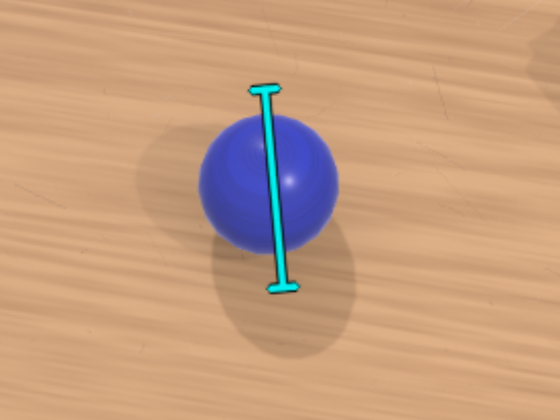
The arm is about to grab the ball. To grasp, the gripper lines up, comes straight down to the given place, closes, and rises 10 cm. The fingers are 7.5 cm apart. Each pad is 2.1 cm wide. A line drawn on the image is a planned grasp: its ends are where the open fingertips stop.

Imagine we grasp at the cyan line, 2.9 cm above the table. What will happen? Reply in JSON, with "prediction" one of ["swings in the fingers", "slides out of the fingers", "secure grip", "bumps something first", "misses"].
{"prediction": "secure grip"}
